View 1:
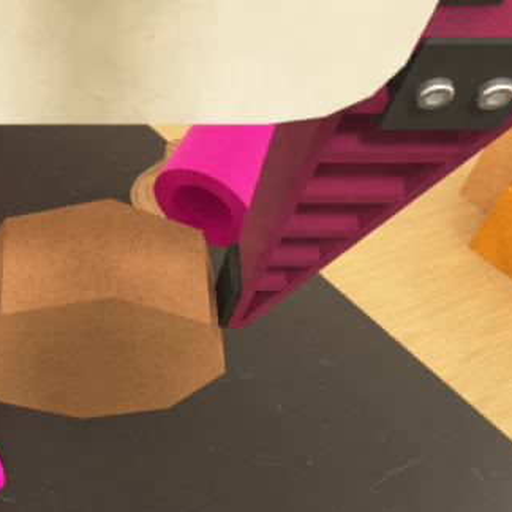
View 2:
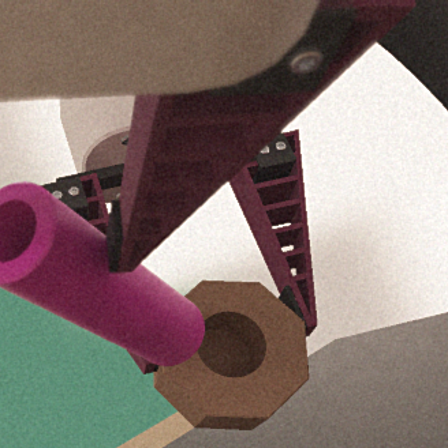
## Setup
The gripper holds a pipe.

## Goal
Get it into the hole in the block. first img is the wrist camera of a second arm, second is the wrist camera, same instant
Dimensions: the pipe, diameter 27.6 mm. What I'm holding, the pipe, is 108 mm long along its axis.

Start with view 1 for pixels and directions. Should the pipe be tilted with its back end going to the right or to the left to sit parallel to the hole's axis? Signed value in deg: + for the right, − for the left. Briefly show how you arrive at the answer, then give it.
Tip at (202, 209)
20 mm back along its center line: (238, 151)
If it were straight, that would be at (196, 147)
The difference has a component of 40.8 px to the right
At about 3.93 px/mm, that's 40.8 / 3.93 = 10.4 mm
Its back end leans asin(10.4 / 20) = 31° that way, so its tip points to the left
Answer: -31

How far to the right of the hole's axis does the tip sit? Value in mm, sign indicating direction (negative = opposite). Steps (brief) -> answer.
Tip at (202, 209), hole at (98, 274)
Gap along the axis ≈ 14.2 mm
Pushed straight in, it lands at (206, 257)
Its miss has a component of 109.4 px to the right
Scale that way ≈ 4.12 px/mm
Offset = 109.4 / 4.12 = 26.6 mm
Answer: 26.6

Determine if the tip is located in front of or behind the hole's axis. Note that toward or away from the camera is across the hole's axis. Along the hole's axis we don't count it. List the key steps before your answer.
View 1: tip at (202, 209), hole at (98, 274)
View 2: tip at (169, 331), hole at (231, 343)
Let g be the gap along the axis, d the offset away from view 1's camera, and s the offset to the right in view 1
s ≈ 26.5 mm
In view 1 it looks 15.3 mm out along the axis: 0.83 g - 0.55 d + 0.05 s = 15.3
In view 2 it looks -20.9 mm across the axis (right is positive): 0.74 d - 0.67 s = -20.9
Solving: g = 14.0 mm, d = -4.2 mm
Answer: in front
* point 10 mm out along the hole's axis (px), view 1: (97, 241)
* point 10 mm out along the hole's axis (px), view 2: (237, 335)
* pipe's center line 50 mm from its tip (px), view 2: (111, 294)
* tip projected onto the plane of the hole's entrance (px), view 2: (164, 342)

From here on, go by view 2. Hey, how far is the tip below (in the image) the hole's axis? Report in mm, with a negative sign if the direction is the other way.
-0.8

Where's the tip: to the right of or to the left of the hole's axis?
left

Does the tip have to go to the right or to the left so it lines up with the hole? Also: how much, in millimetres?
right, 26.8 mm
